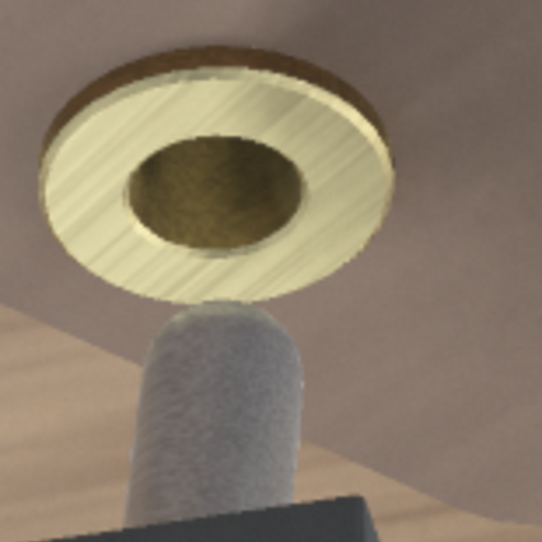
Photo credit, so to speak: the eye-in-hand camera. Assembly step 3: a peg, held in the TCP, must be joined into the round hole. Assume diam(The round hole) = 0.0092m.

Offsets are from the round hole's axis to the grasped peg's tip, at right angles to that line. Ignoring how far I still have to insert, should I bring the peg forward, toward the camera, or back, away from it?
I should bring it back.
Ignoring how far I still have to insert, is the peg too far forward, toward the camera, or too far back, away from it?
It's too far forward.
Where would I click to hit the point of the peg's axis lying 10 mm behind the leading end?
[211, 486]
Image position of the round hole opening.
[215, 199]
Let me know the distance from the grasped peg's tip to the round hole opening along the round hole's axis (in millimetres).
10.0 mm
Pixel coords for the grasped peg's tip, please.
[229, 316]
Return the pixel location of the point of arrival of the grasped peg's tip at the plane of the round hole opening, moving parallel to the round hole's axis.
[225, 162]
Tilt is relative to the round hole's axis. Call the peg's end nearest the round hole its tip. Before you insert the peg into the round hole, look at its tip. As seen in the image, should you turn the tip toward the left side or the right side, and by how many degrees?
The left side, 6.2 degrees
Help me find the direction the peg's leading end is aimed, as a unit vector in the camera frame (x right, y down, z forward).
[0.11, -0.86, 0.50]
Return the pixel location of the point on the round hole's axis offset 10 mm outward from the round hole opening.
[219, 351]
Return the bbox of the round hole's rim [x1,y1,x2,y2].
[128, 139, 302, 254]
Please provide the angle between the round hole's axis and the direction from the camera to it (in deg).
49.4°
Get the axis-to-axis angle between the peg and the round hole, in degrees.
6.2°
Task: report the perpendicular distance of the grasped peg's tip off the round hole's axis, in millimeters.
2.9 mm
